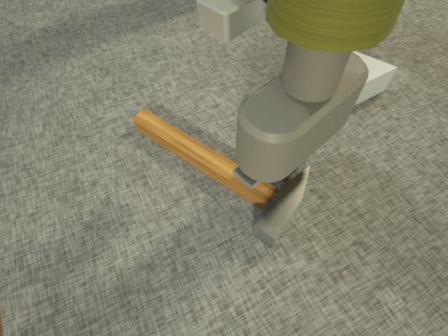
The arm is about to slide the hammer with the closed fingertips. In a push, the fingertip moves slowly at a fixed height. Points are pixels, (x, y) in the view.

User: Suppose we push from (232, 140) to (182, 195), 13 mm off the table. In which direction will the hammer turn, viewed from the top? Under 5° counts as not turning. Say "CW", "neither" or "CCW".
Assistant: CCW
